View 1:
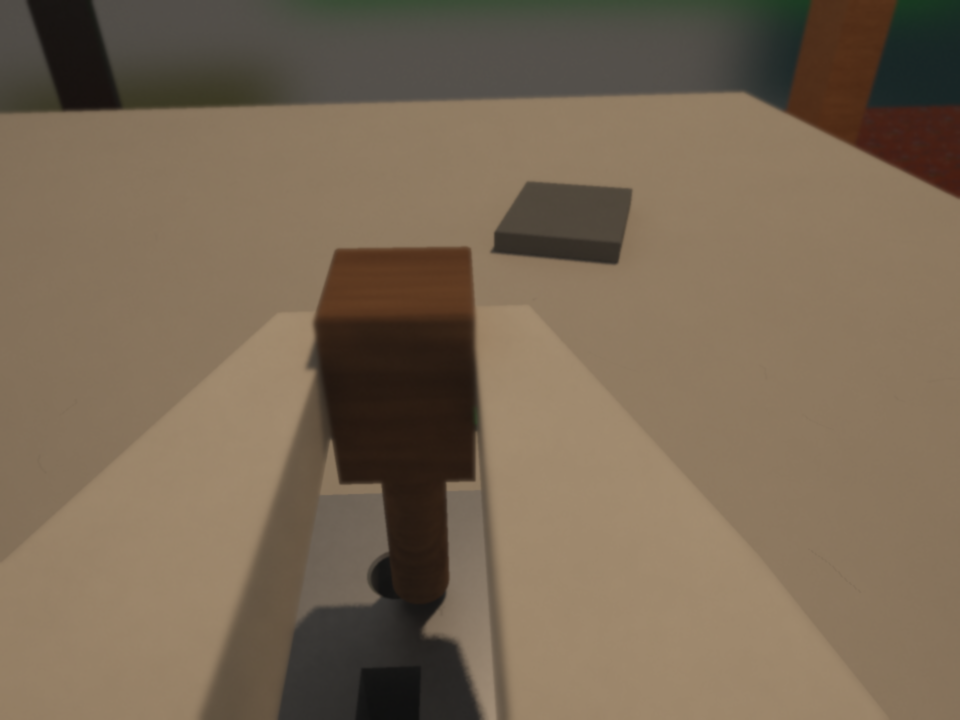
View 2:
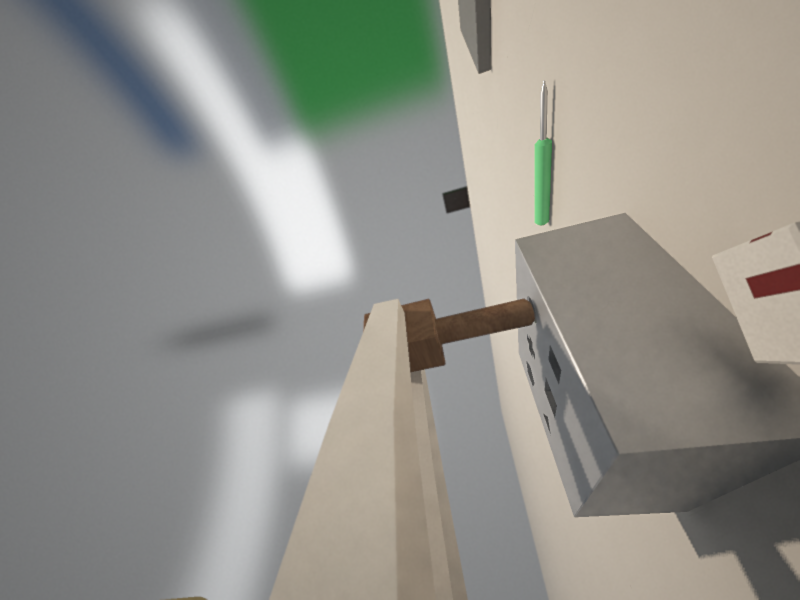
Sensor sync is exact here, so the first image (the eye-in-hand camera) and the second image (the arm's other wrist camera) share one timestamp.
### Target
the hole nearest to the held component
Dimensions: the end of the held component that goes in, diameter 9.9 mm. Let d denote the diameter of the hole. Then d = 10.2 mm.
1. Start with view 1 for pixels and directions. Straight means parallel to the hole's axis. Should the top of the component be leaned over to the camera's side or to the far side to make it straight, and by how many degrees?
To the far side, 2.9 degrees.

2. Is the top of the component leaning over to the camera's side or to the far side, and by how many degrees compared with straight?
To the camera's side, 2.9 degrees.

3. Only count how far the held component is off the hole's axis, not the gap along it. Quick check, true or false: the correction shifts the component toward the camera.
False

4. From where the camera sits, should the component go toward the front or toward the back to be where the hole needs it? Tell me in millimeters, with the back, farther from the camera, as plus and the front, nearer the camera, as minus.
+4.1 mm

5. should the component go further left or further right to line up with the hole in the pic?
further left

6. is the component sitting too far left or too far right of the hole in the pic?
too far right

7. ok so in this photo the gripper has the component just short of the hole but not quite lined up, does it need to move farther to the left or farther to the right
farther to the left
